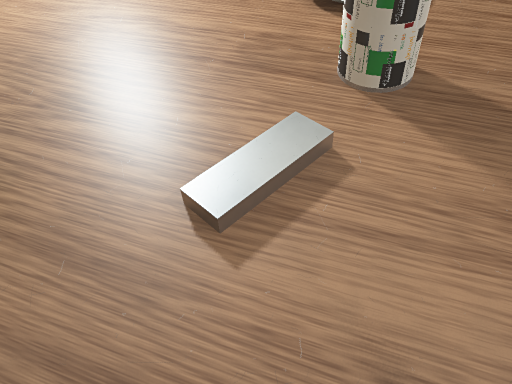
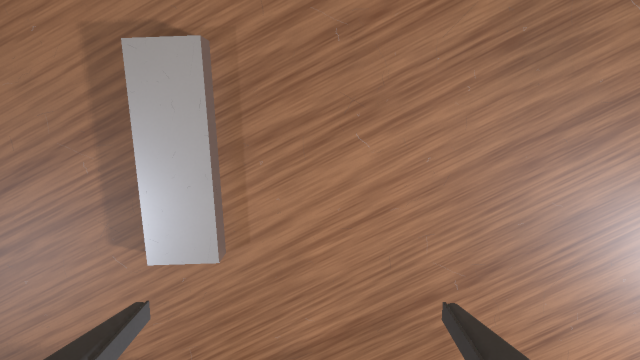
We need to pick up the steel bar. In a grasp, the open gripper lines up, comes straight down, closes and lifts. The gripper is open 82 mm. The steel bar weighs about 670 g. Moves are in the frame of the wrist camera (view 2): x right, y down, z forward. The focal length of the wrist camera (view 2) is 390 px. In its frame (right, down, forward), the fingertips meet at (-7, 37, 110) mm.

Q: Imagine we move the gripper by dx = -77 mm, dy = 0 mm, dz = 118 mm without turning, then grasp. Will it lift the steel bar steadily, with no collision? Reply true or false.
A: false

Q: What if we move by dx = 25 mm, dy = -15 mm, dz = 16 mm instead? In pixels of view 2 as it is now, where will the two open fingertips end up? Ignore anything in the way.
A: (250, 245) and (505, 246)

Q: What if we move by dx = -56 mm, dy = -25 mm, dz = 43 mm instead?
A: (55, 210) and (264, 211)
